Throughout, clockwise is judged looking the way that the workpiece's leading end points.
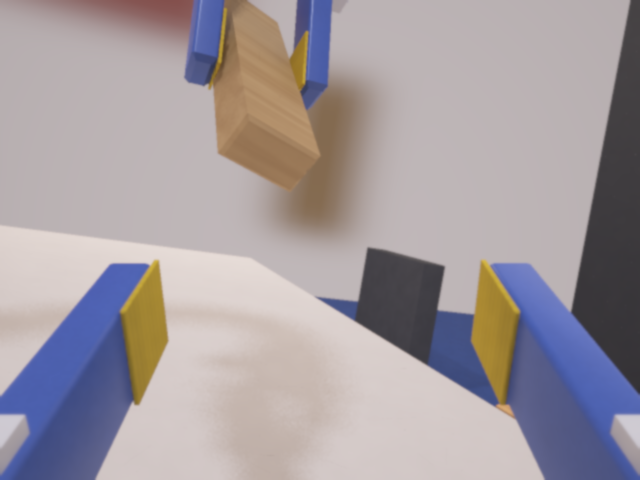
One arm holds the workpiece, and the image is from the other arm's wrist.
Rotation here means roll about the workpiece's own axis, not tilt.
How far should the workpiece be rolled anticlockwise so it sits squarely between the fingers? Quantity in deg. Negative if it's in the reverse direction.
-19.6
